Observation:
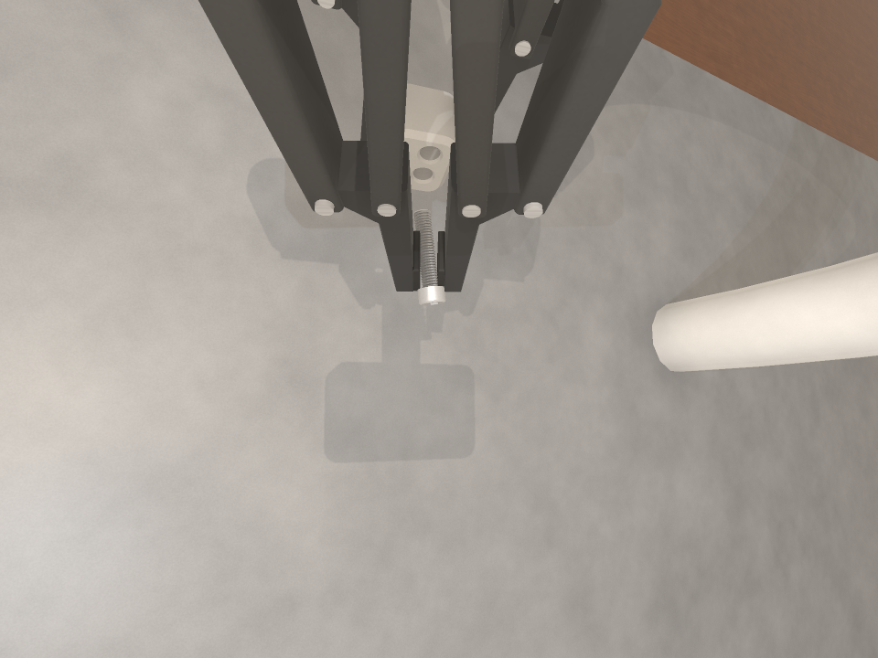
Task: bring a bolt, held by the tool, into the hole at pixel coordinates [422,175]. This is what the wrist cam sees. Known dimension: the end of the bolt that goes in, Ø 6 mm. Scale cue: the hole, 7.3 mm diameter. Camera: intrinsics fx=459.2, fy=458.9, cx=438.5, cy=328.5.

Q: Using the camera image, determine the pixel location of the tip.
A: (421, 212)
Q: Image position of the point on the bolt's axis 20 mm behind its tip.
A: (428, 267)
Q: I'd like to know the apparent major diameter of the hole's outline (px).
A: 19 px
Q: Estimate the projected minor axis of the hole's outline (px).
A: 13 px
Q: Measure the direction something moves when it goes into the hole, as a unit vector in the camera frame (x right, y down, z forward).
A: [0.00, -0.94, 0.35]
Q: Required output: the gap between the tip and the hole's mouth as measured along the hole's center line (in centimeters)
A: 2.0 cm
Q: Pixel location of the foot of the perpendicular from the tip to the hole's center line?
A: (422, 221)
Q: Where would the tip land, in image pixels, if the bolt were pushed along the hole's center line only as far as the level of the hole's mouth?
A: (422, 164)
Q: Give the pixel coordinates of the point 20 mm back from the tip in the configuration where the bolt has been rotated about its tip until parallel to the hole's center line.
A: (421, 262)
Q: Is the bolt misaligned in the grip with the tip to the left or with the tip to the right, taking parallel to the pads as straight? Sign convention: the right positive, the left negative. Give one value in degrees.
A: -7
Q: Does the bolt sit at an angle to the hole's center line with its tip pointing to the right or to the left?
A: Left
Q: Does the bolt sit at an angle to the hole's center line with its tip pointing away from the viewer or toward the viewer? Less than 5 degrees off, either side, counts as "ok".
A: Toward
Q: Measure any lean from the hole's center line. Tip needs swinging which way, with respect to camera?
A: Away from the camera.
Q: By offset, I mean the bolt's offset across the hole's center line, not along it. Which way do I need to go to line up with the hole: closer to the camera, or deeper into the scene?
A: Deeper into the scene.
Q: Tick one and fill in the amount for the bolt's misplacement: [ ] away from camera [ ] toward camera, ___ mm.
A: Toward camera, 6 mm
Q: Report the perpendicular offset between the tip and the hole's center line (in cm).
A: 0.6 cm
